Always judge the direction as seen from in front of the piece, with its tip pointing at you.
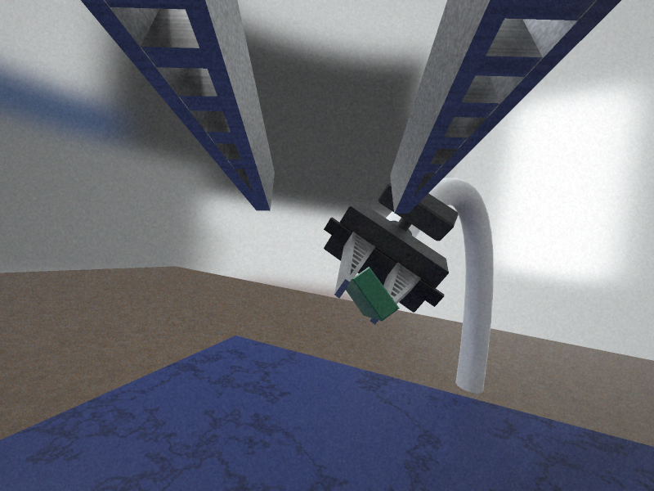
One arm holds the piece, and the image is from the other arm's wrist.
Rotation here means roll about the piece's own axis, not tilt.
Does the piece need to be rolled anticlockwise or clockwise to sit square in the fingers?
Anticlockwise
